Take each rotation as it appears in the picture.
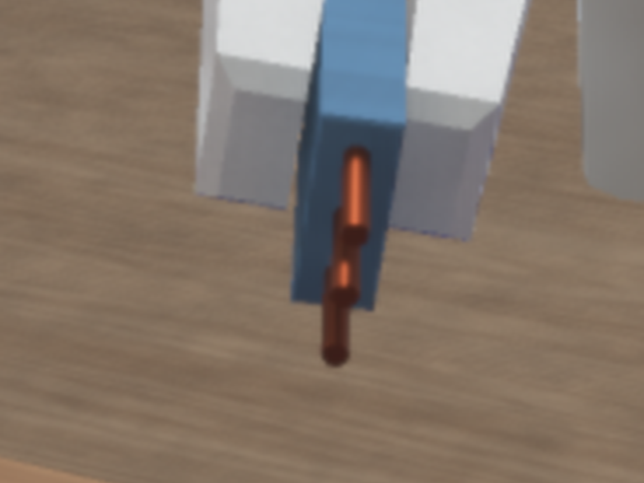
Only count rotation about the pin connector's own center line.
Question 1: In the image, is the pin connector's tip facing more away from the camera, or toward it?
Toward
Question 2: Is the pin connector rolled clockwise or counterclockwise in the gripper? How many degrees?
Counterclockwise, 1°
